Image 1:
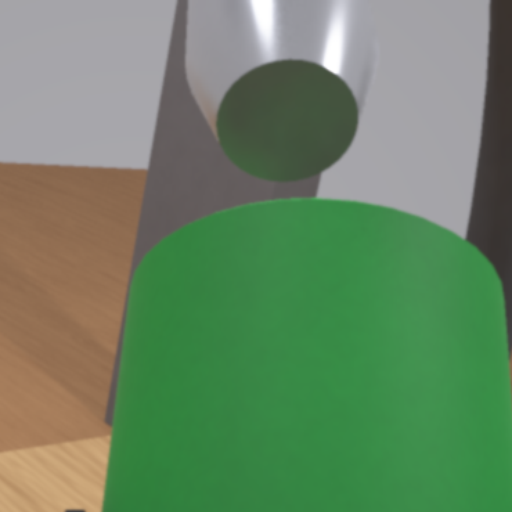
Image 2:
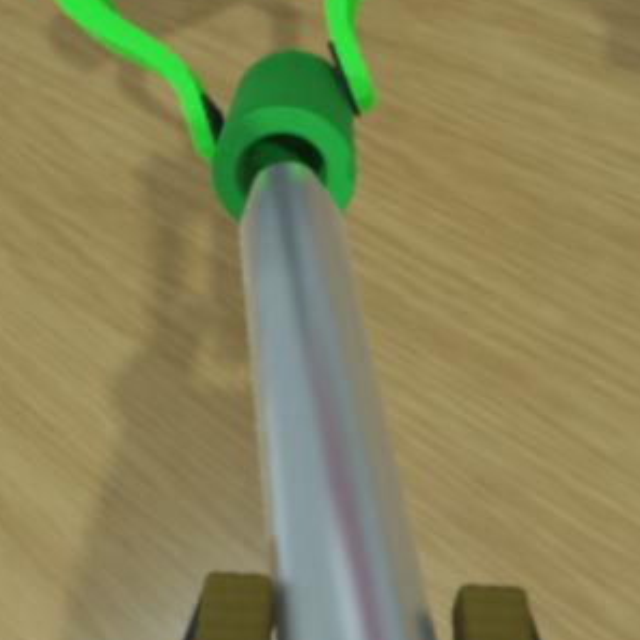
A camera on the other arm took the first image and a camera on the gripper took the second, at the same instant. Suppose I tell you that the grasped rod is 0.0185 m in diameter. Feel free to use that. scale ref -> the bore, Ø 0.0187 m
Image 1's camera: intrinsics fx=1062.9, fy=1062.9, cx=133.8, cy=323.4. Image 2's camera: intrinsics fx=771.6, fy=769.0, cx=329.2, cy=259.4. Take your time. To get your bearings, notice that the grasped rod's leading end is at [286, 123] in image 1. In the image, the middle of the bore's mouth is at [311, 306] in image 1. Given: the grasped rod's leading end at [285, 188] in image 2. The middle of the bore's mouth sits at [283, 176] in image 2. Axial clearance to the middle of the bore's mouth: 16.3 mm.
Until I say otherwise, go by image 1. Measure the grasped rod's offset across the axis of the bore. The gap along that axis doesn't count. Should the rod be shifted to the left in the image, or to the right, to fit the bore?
It should be shifted to the right.

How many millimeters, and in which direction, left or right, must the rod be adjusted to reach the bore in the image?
3 mm, right

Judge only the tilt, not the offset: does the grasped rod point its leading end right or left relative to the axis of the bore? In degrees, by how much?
4° right

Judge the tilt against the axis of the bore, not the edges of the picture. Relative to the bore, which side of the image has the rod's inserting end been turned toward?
Right

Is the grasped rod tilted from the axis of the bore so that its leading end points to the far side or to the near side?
near side

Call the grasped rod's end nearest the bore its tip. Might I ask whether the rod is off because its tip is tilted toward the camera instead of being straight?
Yes

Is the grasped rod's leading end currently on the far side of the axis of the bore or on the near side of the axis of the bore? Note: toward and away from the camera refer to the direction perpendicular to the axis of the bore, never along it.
near side

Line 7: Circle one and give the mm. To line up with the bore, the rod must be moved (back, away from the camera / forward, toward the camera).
Back, away from the camera, 4 mm

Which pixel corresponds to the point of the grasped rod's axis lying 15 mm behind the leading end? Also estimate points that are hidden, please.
[279, 42]

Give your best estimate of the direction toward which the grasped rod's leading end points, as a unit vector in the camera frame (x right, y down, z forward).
[-0.06, 0.67, -0.74]

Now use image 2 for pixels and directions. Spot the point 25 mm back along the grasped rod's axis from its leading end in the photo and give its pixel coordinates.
[300, 284]

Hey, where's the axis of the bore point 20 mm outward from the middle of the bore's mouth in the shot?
[277, 220]

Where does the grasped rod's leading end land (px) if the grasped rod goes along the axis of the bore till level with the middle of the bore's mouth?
[289, 154]

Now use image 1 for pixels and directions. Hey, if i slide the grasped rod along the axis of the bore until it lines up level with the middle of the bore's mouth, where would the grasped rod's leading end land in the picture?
[280, 277]
